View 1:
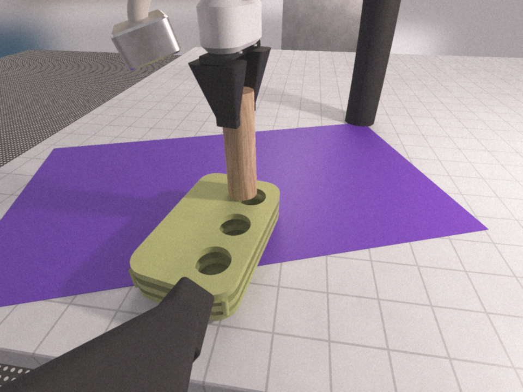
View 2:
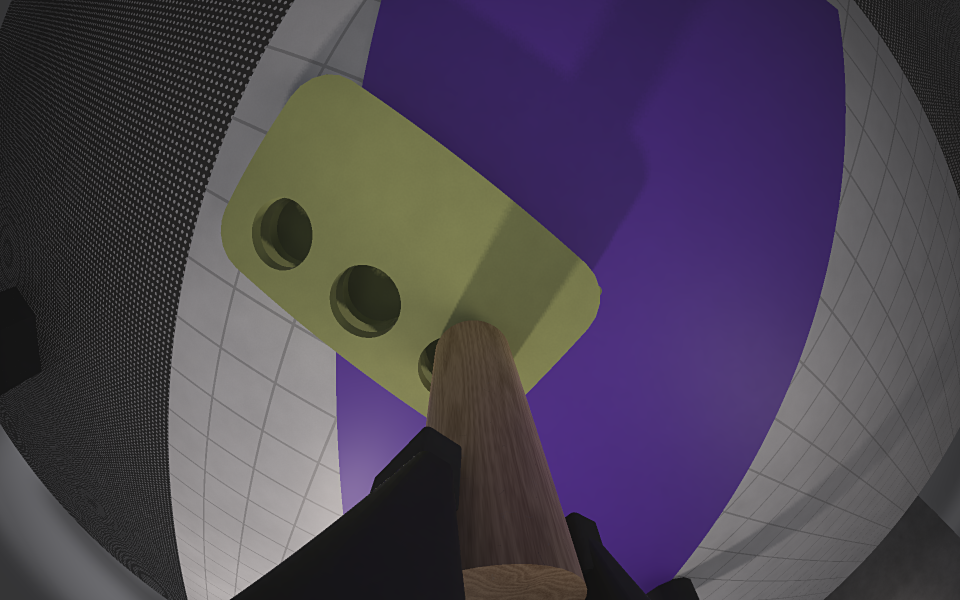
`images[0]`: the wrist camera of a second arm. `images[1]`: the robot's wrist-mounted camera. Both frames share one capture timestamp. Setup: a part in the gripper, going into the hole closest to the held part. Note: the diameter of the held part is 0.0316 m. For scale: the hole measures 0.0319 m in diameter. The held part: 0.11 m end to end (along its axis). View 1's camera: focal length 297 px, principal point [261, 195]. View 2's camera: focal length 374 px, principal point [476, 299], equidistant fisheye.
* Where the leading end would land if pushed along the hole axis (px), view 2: [472, 354]
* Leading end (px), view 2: [472, 355]
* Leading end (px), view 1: [242, 192]
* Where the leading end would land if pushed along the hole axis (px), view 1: [242, 193]
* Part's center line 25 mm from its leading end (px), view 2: [475, 384]
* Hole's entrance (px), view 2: [454, 370]
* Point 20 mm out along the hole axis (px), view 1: [251, 181]
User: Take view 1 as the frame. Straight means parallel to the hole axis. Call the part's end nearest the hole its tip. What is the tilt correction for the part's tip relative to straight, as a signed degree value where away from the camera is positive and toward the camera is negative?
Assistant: +4°
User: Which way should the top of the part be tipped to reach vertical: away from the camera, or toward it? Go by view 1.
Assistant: toward
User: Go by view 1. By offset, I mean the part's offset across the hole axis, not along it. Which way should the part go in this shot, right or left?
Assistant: It should go right.
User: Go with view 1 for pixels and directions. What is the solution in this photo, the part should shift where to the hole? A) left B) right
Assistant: B
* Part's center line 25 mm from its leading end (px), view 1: [241, 172]
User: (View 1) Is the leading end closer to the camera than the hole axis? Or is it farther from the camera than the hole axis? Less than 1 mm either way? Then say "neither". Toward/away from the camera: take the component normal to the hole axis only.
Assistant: Farther
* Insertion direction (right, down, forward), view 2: [0.02, -0.27, 0.96]
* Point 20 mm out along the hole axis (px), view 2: [450, 393]
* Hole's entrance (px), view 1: [251, 196]
